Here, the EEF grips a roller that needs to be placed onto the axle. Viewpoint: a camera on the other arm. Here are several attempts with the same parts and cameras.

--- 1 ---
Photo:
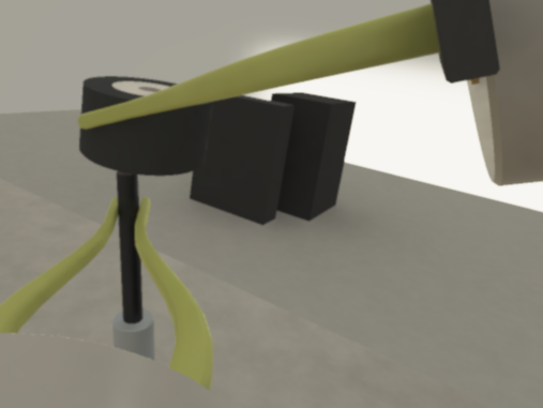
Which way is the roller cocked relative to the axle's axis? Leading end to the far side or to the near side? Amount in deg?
5° to the far side
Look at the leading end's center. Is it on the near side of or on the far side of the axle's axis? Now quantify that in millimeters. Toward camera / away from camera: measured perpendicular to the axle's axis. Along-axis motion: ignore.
2.7 mm to the near side
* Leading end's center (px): (143, 153)

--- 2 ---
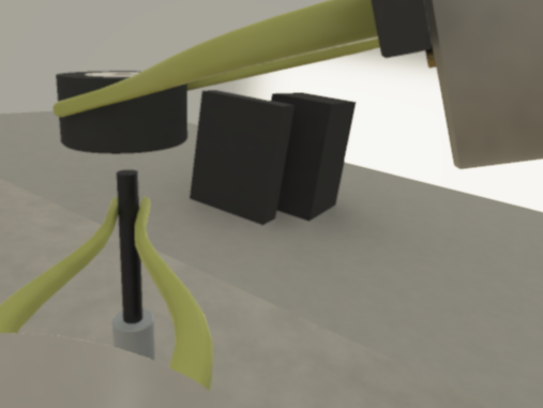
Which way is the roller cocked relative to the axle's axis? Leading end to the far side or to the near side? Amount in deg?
0°
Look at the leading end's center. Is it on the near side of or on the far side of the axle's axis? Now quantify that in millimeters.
0.0 mm
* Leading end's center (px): (125, 140)

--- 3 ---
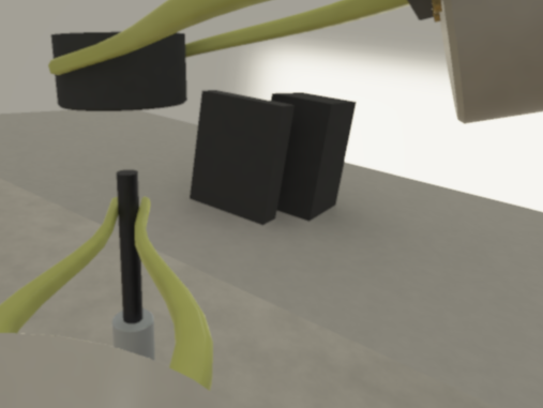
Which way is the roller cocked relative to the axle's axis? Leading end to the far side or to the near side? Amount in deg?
1° to the near side
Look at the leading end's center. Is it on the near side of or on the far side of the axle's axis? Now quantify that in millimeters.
0.0 mm
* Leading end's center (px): (124, 103)

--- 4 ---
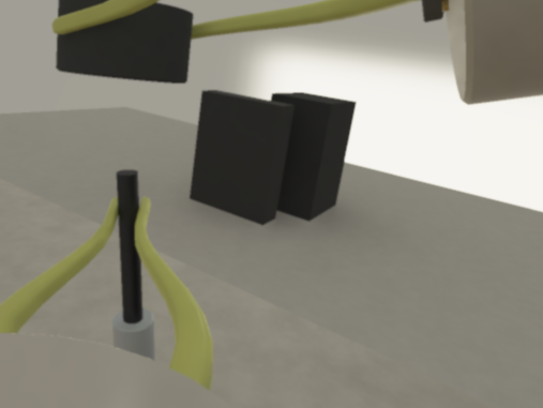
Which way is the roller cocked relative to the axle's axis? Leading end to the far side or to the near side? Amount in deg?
2° to the near side
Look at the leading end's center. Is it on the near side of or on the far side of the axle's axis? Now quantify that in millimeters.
0.0 mm
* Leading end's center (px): (123, 77)

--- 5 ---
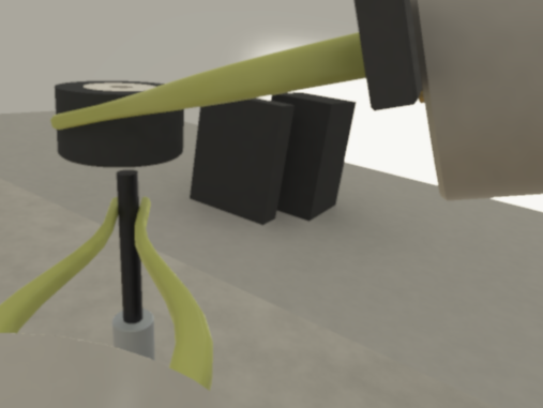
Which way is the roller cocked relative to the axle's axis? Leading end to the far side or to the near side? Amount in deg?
1° to the far side
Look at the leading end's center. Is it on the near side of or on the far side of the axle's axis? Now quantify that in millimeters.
1.1 mm to the far side
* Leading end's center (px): (122, 151)

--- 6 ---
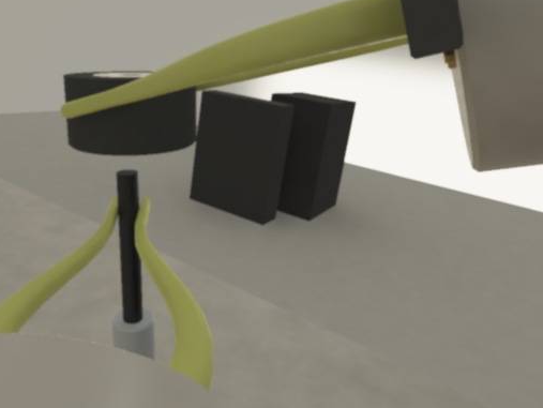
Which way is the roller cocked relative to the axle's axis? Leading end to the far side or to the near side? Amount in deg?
0°
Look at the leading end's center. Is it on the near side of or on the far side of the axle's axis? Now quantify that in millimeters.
2.6 mm to the near side
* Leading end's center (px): (133, 141)

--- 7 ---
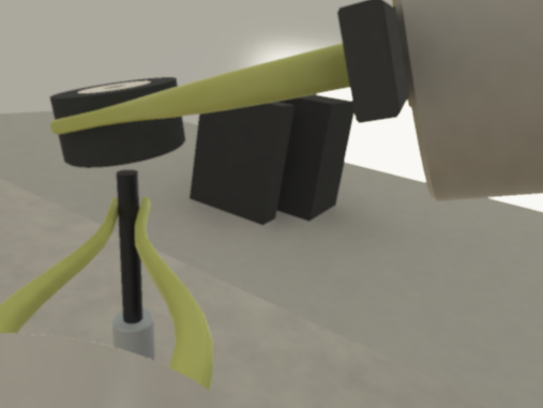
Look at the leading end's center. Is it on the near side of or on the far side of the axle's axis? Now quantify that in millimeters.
3.3 mm to the far side
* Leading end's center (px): (126, 150)

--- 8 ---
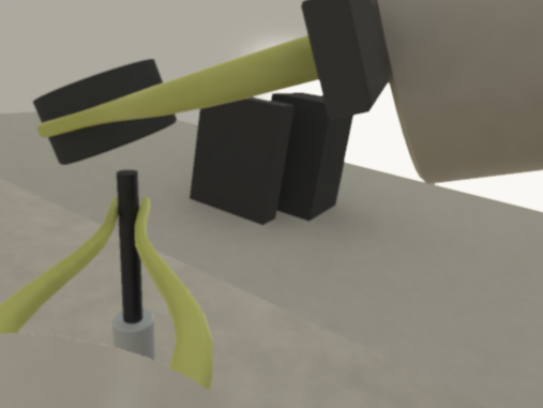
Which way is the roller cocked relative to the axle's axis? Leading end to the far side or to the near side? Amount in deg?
8° to the near side
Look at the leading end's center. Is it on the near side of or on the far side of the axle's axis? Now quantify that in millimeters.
1.2 mm to the far side
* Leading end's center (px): (120, 142)
